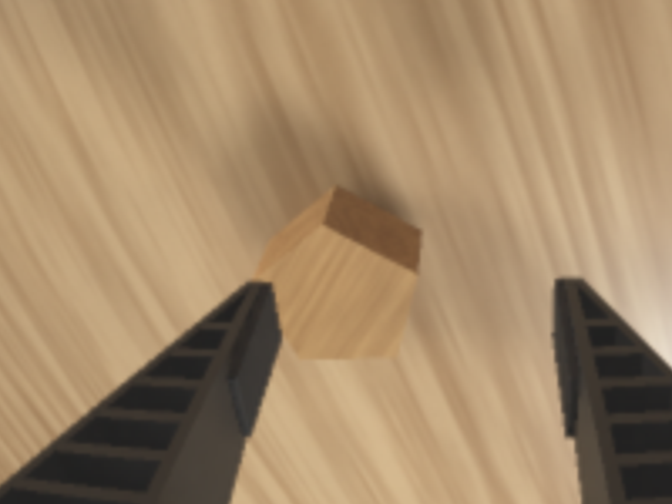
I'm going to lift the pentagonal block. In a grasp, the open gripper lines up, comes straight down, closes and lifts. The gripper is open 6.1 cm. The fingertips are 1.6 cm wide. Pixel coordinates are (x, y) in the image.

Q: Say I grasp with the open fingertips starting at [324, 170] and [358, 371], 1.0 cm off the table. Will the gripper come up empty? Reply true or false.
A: false
